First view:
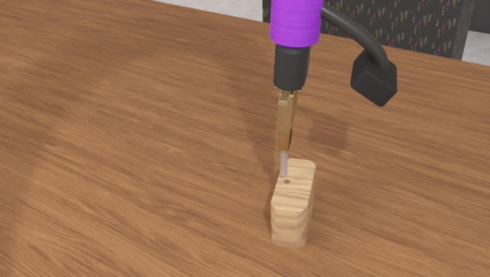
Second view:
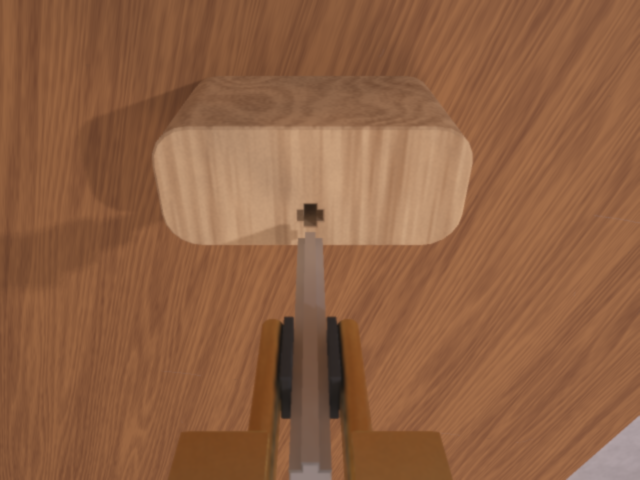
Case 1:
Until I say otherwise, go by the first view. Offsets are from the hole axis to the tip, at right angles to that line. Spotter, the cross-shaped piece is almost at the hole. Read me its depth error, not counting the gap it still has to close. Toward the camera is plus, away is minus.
-0.6 mm
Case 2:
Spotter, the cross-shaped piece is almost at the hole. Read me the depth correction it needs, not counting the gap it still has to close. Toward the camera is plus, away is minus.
+0.6 mm
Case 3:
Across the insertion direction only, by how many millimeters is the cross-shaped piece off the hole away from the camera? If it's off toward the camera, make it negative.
+0.6 mm
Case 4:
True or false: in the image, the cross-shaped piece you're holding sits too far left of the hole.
True
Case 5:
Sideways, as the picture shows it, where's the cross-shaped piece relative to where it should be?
Too far left
